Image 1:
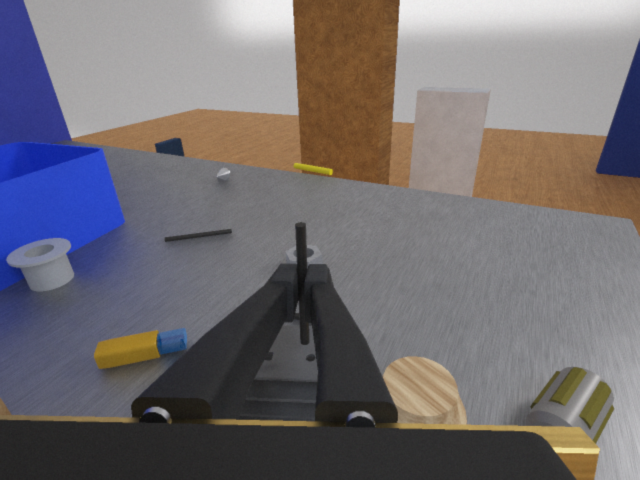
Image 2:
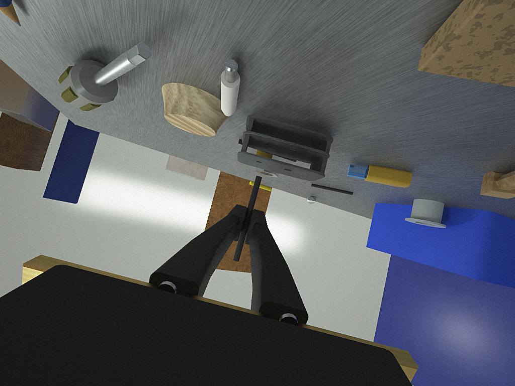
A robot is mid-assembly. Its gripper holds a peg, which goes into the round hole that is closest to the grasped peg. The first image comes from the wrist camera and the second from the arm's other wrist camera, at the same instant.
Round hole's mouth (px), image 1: (310, 357)
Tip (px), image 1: (305, 341)
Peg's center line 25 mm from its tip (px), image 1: (303, 298)
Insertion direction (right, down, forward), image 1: [0.03, 0.88, 0.48]
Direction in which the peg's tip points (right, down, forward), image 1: [0.01, 0.88, 0.47]
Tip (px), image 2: (259, 176)
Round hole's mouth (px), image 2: (259, 162)
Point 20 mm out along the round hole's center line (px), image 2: (252, 189)
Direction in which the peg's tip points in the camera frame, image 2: [0.26, -0.96, 0.06]
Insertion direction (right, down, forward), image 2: [0.25, -0.97, 0.08]
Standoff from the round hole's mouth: 10.1 mm
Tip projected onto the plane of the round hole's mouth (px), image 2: (262, 163)
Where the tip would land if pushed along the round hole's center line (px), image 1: (306, 357)
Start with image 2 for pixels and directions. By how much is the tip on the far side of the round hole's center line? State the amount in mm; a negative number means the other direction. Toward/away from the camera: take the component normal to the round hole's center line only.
-0.1
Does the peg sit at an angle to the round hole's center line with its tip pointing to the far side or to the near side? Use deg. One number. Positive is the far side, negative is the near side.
-1
